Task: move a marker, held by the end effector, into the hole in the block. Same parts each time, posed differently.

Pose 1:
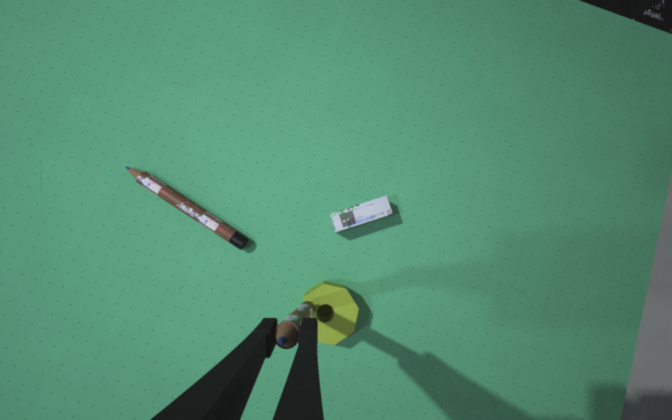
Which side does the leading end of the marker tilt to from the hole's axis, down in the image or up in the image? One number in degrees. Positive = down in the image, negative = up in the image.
6
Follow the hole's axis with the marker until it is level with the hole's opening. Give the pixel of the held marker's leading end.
[308, 305]
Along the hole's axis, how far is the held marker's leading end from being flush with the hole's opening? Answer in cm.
Can't tell exactly from nearly end-on: roughly 0.00 to 1.90 cm. A side view would help.

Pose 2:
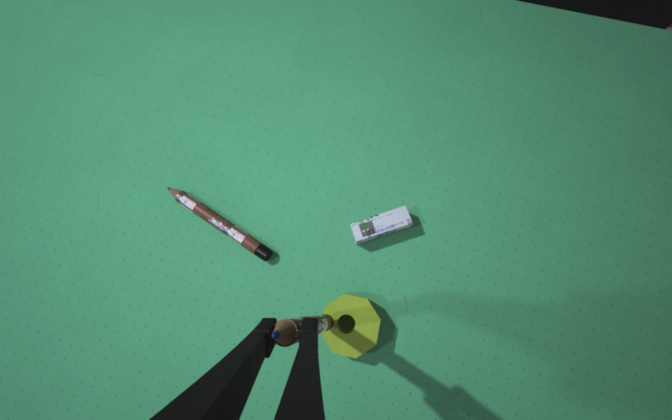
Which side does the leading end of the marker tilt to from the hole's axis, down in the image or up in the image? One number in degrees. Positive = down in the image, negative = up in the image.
4
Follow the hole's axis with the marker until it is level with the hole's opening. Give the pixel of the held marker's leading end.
[327, 320]
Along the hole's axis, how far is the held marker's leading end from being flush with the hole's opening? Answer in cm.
Can't tell exactly from nearly end-on: roughly 0.00 to 1.90 cm. A side view would help.

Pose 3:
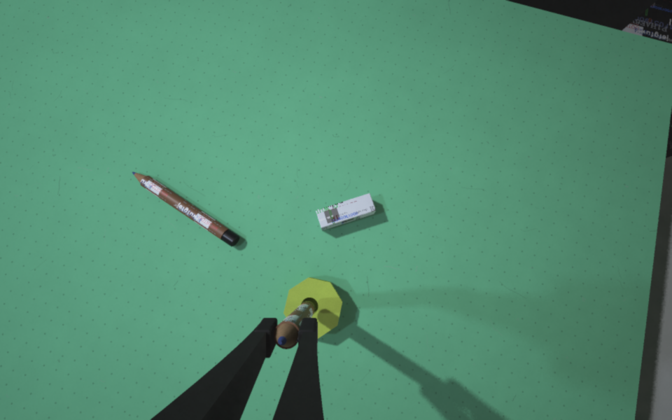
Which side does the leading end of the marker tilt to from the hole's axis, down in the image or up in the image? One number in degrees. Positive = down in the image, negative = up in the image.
0
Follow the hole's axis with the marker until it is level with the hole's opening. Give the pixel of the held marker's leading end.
[309, 306]
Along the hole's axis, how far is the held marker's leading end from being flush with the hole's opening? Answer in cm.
Can't tell exactly from nearly end-on: roughly 0.00 to 2.50 cm. A side view would help.
